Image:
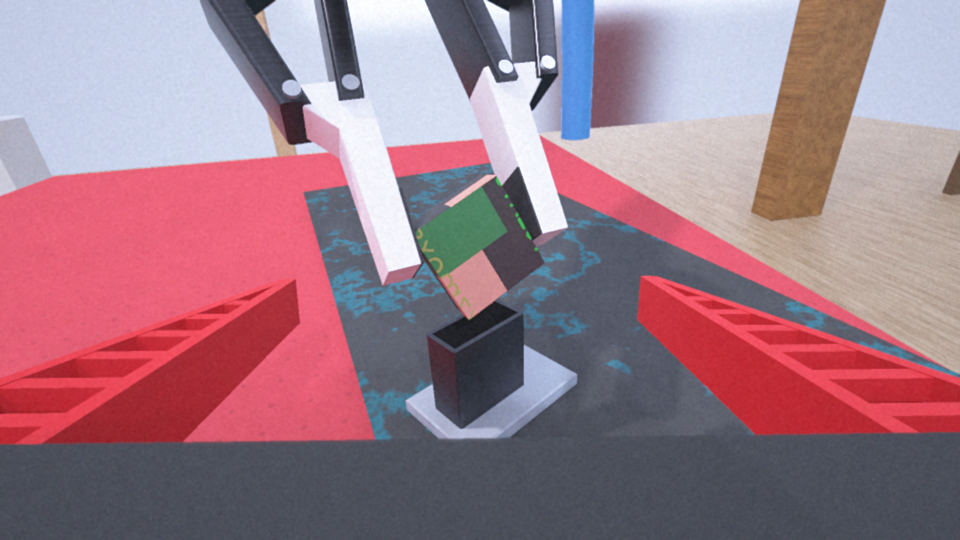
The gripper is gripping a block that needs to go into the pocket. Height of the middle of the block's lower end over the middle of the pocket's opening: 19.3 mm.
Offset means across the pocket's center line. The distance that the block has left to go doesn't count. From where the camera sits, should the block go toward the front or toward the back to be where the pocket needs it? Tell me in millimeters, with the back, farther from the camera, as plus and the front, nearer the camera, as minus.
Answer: +9.8 mm
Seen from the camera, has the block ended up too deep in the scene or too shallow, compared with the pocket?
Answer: Too shallow
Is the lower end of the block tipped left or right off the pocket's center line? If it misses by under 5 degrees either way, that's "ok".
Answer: right
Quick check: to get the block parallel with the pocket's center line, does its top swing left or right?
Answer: right
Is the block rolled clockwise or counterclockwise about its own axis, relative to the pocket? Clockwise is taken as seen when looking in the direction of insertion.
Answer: clockwise
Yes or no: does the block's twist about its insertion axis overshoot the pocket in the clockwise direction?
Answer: Yes
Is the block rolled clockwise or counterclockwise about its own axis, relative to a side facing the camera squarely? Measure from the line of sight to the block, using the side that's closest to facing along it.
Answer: counterclockwise
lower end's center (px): [500, 286]
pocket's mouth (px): [476, 322]
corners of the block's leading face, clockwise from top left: [457, 309], [528, 256], [545, 263], [469, 320]
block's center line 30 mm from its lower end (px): [449, 204]
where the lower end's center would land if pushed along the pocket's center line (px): [502, 338]
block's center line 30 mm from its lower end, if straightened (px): [497, 192]
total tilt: 27 degrees
